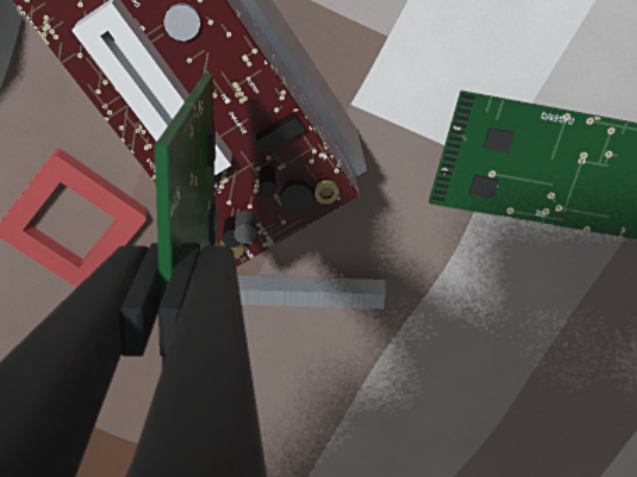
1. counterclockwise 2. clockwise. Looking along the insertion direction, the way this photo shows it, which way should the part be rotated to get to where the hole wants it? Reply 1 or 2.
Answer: 1
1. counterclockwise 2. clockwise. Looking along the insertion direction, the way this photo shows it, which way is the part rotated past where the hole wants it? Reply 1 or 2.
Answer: 2
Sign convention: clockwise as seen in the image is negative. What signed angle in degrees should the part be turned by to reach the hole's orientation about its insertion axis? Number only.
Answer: 33
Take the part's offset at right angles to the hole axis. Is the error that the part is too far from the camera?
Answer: Yes
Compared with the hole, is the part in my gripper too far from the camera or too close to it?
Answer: It's too far from the camera.
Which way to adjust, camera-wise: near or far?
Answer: Near.
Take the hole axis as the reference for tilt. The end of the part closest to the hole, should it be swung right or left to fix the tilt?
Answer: It should be swung left.
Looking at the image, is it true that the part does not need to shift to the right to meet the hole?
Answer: Yes
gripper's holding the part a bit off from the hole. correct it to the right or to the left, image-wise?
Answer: to the left
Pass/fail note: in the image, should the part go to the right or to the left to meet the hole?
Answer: To the left
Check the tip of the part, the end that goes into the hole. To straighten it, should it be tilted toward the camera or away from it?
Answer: Toward the camera
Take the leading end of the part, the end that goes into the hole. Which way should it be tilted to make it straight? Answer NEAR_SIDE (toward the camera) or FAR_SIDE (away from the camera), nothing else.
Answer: NEAR_SIDE
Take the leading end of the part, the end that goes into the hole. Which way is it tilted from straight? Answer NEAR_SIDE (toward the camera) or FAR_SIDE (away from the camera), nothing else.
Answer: FAR_SIDE
